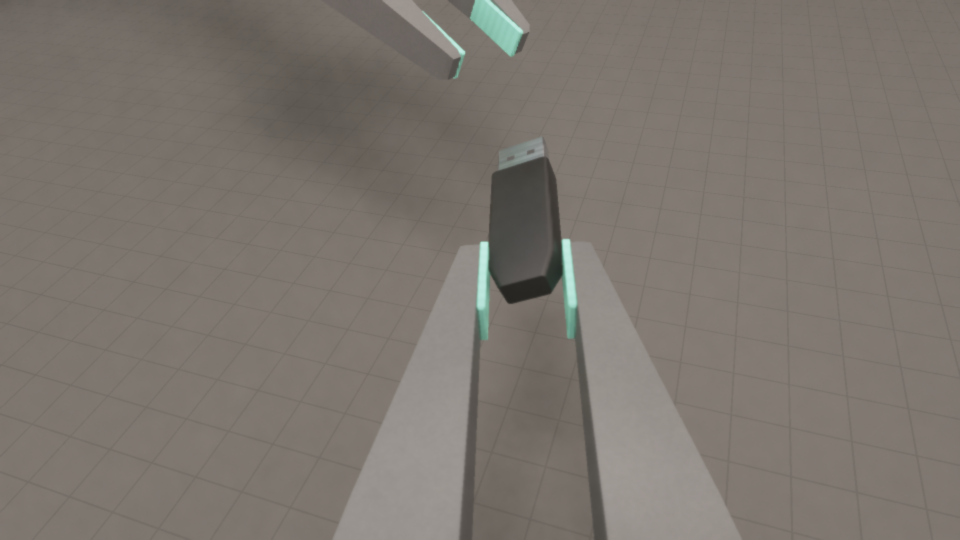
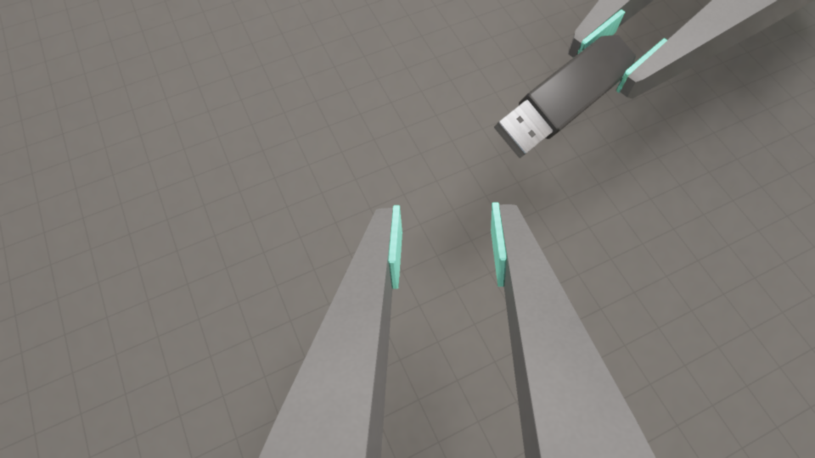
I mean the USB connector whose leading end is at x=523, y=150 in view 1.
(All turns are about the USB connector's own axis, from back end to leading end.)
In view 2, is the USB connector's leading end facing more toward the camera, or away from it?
toward
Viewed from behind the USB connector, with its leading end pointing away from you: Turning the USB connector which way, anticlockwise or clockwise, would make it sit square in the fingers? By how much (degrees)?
clockwise, 18.3°
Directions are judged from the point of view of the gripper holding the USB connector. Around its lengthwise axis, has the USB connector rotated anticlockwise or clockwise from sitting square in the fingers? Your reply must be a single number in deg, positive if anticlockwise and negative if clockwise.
18.3
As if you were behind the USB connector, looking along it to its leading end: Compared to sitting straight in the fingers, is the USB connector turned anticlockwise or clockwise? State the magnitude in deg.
anticlockwise, 18.3°
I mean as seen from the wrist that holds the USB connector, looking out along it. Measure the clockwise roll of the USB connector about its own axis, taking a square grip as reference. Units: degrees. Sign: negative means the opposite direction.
-18.3
